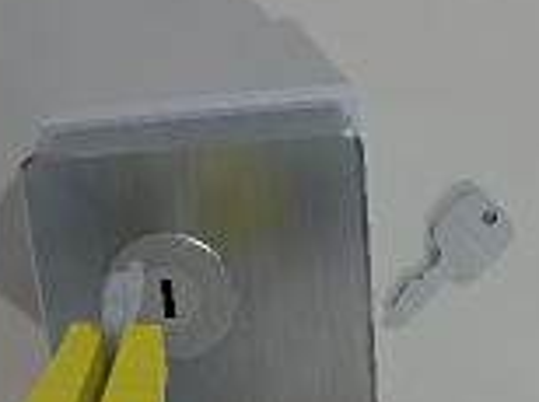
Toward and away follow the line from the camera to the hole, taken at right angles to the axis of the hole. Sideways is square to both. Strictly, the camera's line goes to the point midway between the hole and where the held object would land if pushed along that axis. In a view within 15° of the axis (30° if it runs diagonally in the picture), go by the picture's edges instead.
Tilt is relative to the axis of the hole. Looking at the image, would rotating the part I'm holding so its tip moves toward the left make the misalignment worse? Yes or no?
Yes
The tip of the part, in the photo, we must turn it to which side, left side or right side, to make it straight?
right
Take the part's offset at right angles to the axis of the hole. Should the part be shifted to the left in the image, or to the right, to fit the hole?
It should be shifted to the right.
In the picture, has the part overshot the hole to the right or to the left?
It has overshot to the left.
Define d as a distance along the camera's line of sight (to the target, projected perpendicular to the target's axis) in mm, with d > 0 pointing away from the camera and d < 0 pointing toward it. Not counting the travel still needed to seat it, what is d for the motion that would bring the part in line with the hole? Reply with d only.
7.8
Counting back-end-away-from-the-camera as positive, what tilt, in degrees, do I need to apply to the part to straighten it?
2 degrees
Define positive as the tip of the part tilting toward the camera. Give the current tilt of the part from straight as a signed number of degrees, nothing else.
-2
